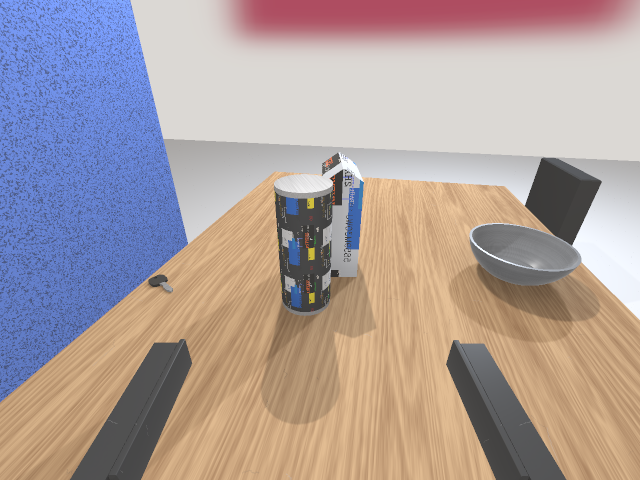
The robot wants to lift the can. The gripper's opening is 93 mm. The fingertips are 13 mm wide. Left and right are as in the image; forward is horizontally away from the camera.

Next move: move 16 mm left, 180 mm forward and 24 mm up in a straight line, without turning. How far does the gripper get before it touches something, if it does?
All the way
